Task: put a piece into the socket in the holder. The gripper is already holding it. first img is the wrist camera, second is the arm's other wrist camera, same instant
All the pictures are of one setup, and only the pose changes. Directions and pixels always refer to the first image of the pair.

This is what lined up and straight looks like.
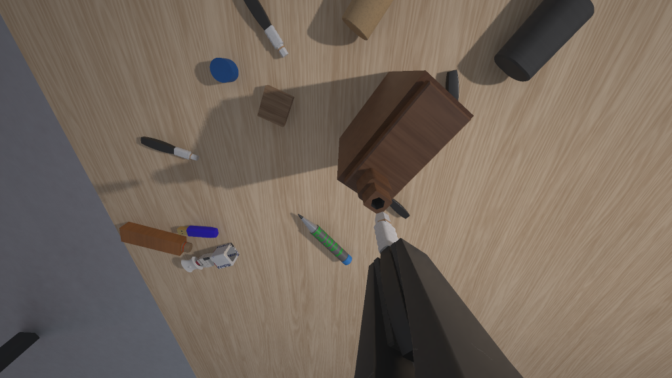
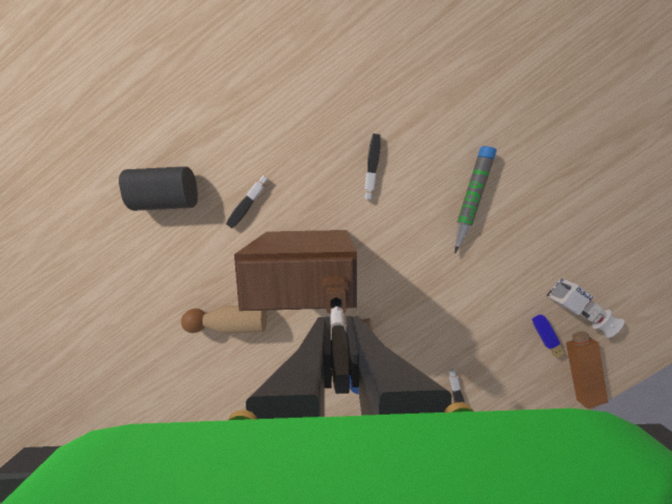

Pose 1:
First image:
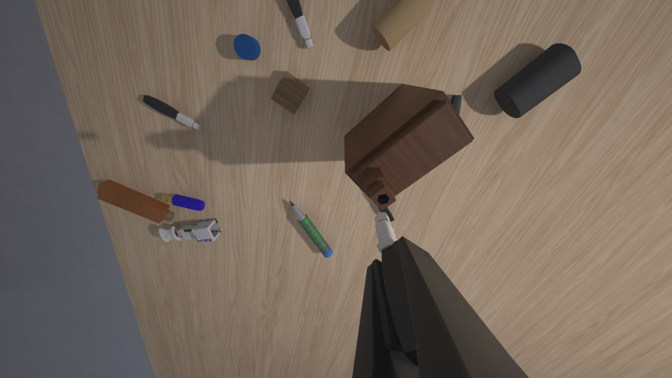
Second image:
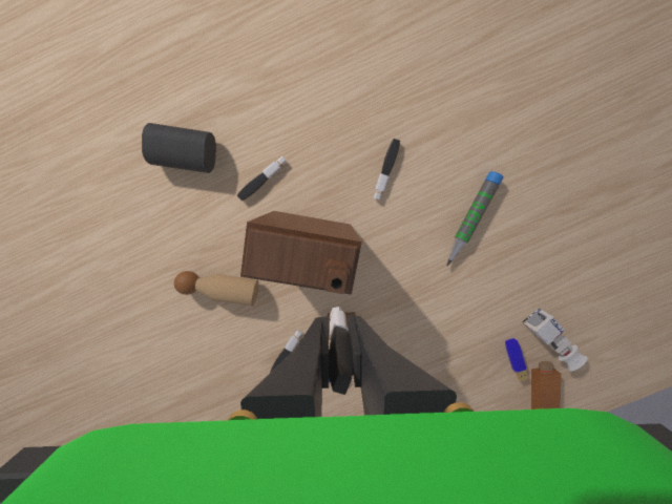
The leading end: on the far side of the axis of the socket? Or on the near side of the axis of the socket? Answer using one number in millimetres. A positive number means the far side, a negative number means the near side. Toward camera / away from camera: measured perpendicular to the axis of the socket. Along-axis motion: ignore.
-5.7
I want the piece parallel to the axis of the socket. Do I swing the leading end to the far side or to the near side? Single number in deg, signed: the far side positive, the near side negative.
0.0
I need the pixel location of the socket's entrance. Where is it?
(383, 199)

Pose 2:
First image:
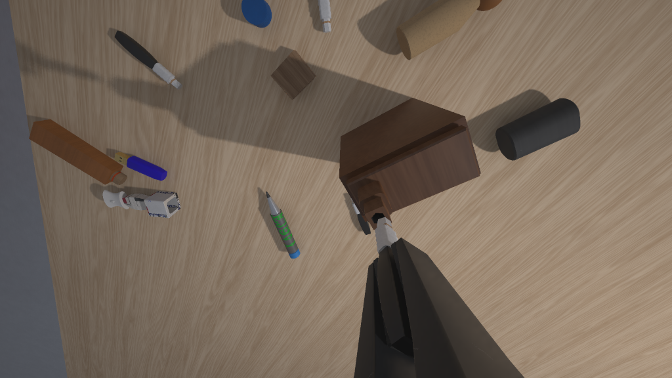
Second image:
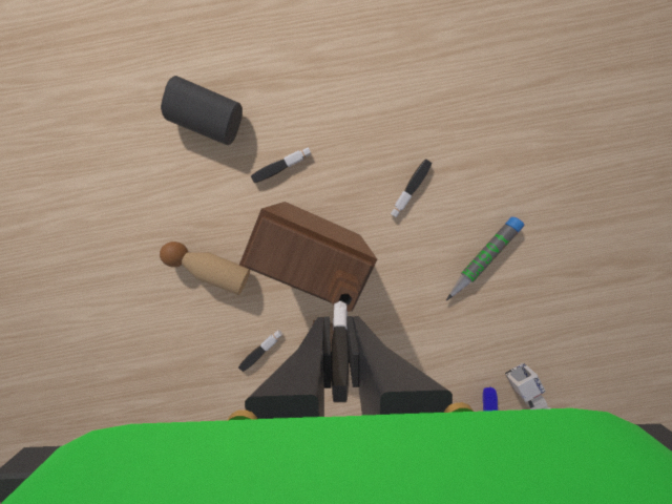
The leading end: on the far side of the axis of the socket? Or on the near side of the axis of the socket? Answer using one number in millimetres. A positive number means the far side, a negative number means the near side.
-2.2
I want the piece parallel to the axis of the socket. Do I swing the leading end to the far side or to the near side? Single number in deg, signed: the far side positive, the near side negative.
-7.1
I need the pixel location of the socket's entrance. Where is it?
(378, 218)

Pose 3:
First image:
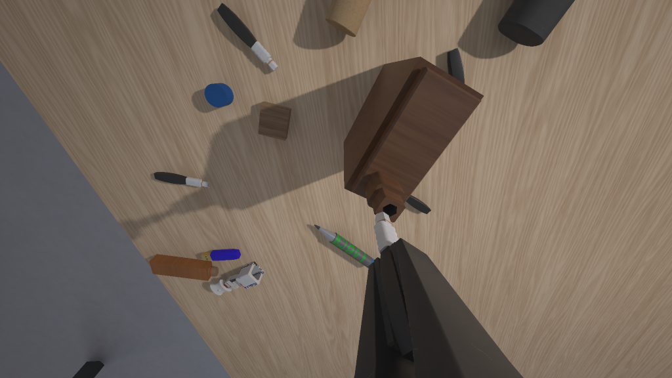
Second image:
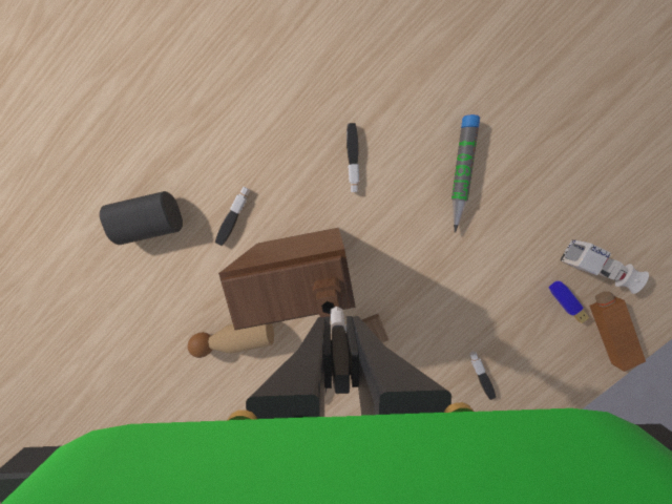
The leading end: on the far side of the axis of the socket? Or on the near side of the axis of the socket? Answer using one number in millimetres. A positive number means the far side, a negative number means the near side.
0.9
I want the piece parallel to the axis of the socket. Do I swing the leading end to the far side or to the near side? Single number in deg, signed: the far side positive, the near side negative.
0.0
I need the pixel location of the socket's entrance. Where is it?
(389, 210)
